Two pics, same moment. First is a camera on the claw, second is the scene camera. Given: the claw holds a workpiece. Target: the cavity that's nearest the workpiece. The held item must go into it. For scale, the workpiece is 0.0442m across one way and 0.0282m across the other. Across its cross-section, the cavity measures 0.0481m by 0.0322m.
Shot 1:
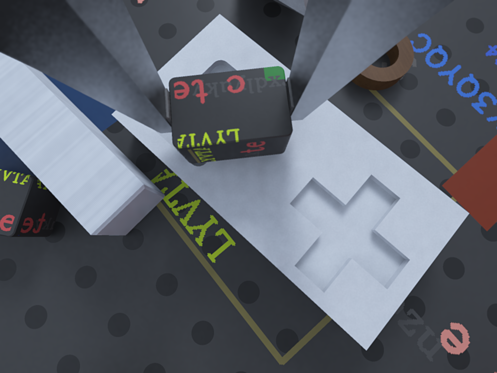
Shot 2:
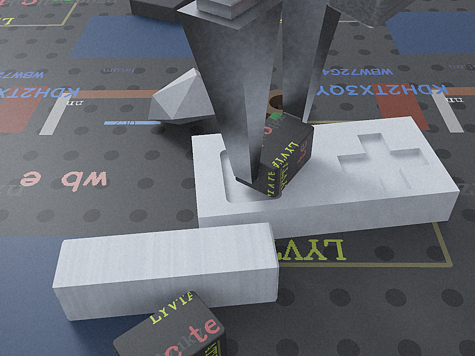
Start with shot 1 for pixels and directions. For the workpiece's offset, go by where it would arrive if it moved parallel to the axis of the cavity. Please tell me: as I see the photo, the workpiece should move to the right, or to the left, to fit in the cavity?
To the left
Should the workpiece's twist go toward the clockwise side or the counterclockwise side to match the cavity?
counterclockwise
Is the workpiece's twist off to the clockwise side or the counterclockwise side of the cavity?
clockwise
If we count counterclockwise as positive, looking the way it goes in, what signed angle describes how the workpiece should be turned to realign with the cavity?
42°
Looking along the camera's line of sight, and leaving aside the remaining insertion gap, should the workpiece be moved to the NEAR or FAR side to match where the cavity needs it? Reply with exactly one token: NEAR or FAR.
FAR
